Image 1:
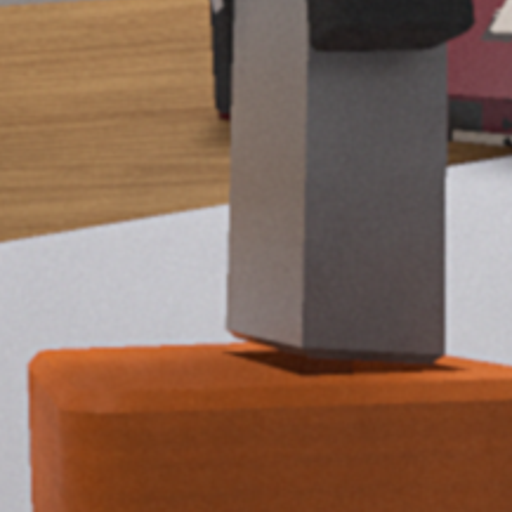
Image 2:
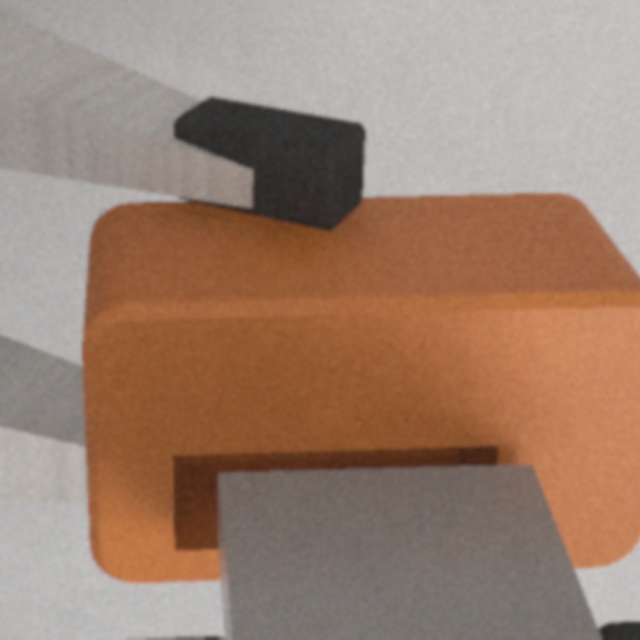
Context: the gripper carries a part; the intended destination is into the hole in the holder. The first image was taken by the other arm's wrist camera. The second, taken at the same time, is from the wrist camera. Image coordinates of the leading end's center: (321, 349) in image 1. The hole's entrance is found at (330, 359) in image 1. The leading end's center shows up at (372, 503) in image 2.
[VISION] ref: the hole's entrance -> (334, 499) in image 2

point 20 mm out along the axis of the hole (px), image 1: (312, 98)
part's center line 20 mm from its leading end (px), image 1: (326, 96)
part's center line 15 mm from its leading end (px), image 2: (398, 616)
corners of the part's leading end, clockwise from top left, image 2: (225, 473), (523, 465), (514, 532), (225, 540)
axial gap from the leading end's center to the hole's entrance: 0.6 mm
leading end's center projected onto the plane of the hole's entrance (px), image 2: (371, 499)
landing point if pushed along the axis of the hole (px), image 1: (322, 357)
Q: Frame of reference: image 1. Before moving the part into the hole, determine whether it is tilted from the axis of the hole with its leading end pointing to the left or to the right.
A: left
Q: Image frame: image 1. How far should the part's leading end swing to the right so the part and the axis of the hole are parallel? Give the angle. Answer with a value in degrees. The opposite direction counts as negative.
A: 5
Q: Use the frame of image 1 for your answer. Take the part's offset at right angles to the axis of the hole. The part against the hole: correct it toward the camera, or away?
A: toward the camera
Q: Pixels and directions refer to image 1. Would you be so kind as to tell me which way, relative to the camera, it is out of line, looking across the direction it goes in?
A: Away from the camera
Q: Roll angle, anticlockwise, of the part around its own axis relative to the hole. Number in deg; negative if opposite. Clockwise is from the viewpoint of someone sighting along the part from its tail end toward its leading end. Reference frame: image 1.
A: 0
